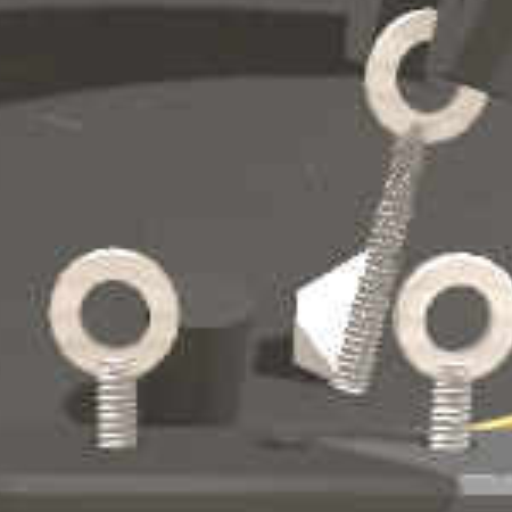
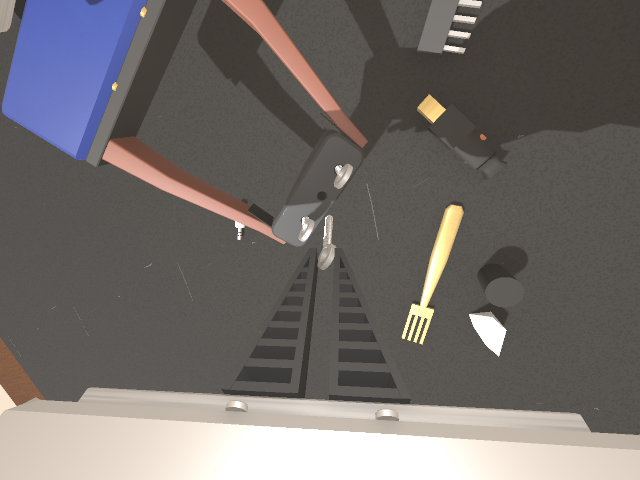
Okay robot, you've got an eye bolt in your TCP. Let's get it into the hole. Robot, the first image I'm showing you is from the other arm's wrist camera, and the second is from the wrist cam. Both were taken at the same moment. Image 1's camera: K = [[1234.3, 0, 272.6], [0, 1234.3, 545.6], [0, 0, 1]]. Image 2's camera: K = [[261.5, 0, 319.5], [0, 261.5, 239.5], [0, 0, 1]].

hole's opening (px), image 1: (284, 442)
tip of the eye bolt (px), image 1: (347, 389)
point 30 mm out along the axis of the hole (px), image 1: (292, 118)
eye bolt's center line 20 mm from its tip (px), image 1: (397, 195)
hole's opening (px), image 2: (322, 196)
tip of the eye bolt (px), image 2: (329, 217)
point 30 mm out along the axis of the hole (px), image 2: (326, 219)
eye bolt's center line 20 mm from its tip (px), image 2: (327, 240)
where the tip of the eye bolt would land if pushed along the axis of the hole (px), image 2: (328, 215)
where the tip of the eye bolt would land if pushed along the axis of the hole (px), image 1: (346, 423)
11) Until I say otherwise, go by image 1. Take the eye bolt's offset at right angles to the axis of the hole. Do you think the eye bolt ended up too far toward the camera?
No
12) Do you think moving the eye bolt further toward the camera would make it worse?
No
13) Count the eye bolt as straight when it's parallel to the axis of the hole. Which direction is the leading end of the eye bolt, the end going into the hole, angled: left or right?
left
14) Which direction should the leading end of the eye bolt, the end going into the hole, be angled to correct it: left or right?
right
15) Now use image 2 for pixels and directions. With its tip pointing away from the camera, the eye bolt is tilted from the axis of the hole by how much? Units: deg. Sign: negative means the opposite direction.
-8
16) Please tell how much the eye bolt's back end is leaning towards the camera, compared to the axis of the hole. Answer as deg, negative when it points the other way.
-8
